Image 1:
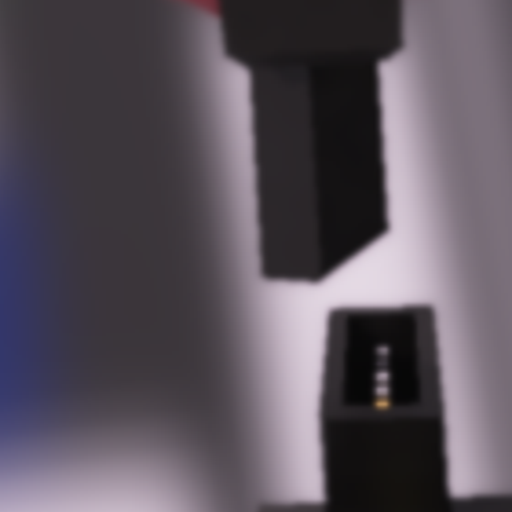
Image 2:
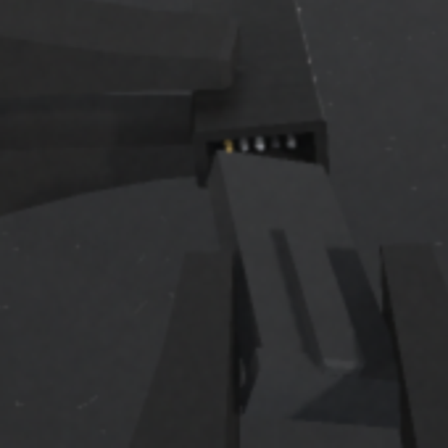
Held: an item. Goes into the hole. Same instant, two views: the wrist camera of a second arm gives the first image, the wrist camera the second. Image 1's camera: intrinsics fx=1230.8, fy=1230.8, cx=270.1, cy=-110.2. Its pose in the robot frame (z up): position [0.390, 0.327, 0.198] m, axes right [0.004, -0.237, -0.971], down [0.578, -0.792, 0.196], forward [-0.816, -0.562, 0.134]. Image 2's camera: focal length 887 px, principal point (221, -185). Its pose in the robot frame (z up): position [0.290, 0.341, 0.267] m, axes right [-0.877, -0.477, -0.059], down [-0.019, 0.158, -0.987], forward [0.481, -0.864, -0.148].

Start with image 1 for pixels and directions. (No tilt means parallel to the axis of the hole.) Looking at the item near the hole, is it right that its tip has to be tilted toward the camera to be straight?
No
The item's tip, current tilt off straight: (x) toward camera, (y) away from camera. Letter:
x
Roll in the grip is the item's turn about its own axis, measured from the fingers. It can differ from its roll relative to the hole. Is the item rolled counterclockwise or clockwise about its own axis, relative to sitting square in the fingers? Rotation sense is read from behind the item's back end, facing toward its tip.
Clockwise
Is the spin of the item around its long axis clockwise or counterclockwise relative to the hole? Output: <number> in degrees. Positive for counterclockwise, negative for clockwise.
-21
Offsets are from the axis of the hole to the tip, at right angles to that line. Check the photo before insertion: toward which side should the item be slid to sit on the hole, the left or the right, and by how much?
The right, 3.2 mm
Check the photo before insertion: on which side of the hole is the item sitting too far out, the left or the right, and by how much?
The left, 3.2 mm
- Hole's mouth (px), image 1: (381, 356)
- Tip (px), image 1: (329, 257)
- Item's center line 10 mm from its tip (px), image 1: (320, 116)
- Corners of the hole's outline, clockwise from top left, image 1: (346, 314), (415, 312), (421, 404), (341, 406)
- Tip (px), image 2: (264, 172)
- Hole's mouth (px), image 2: (261, 154)
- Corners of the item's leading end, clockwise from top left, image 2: (217, 147), (322, 163), (311, 196), (206, 181)
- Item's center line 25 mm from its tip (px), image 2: (318, 353)
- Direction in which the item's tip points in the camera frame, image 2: [-0.15, -0.27, 0.95]
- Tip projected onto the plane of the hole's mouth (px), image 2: (259, 132)
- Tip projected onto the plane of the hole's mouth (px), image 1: (336, 357)
